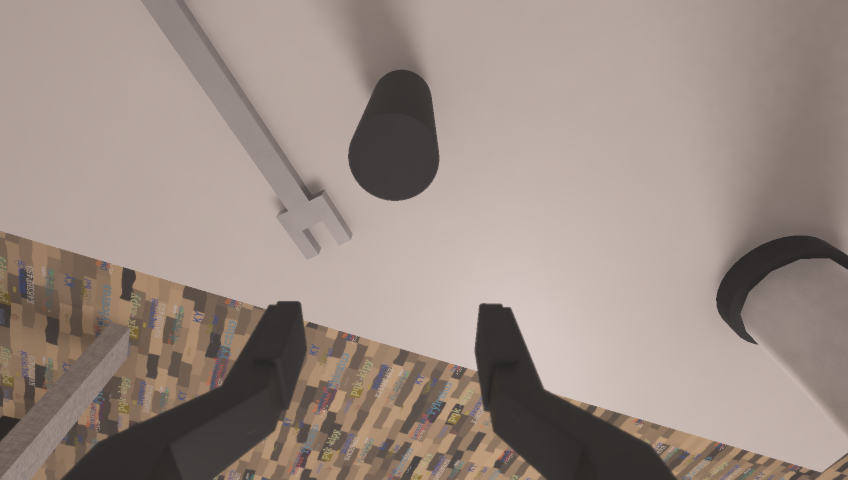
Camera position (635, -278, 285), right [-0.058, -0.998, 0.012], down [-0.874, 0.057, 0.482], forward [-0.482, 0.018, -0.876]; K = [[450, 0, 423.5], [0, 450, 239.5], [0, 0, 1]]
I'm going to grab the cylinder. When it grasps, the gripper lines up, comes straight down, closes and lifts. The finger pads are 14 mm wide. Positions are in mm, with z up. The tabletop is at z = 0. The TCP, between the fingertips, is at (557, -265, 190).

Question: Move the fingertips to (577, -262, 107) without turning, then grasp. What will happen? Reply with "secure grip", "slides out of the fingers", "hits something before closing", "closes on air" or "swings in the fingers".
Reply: secure grip

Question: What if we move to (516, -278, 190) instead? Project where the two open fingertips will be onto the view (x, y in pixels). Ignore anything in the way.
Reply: (370, 425) and (518, 426)

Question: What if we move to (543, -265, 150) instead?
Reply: (336, 284) and (463, 285)
